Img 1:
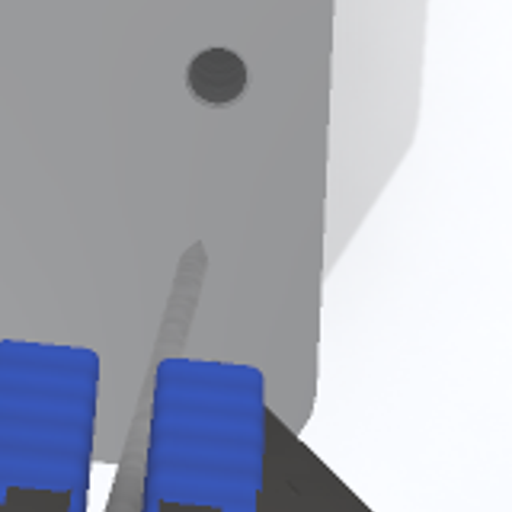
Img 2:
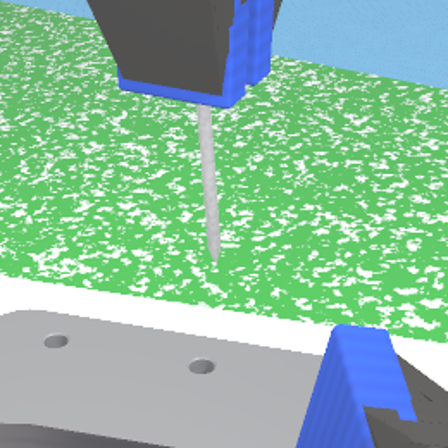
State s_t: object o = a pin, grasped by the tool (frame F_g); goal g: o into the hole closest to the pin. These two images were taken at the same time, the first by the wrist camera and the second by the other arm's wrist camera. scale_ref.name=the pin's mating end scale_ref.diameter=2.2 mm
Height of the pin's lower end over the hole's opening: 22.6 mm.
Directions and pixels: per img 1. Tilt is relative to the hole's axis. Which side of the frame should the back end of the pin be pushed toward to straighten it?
Right

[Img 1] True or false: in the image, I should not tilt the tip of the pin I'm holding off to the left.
False

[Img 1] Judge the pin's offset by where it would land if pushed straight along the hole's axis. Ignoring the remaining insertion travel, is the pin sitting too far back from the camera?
Yes.

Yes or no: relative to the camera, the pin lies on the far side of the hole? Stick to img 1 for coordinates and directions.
Yes
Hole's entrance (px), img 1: (217, 77)
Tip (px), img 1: (199, 242)
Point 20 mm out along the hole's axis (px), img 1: (214, 183)
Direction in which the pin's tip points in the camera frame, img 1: [0.09, -0.57, 0.81]
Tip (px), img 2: (215, 262)
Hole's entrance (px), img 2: (201, 365)
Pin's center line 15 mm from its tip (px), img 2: (209, 185)
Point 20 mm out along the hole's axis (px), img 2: (198, 270)
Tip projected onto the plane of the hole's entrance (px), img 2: (218, 371)
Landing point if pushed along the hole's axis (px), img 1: (205, 117)
